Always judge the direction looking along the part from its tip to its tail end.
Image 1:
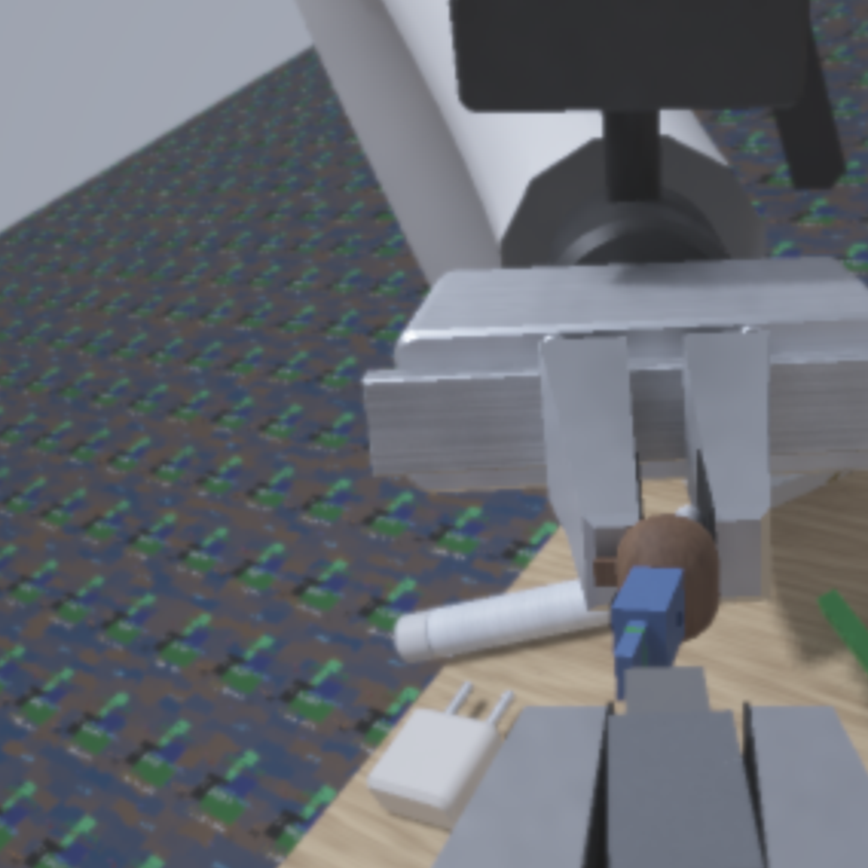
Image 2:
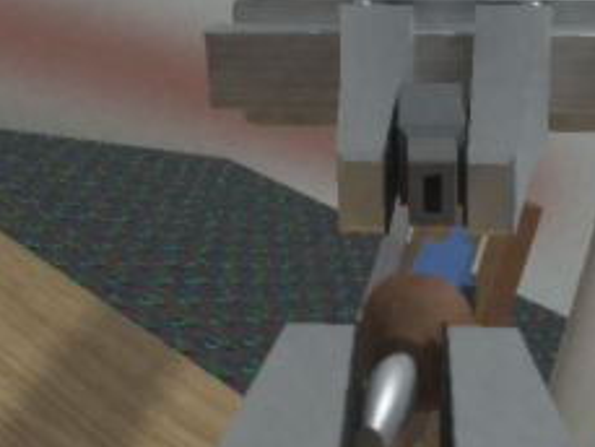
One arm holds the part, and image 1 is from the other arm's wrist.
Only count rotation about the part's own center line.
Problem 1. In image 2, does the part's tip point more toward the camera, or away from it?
away
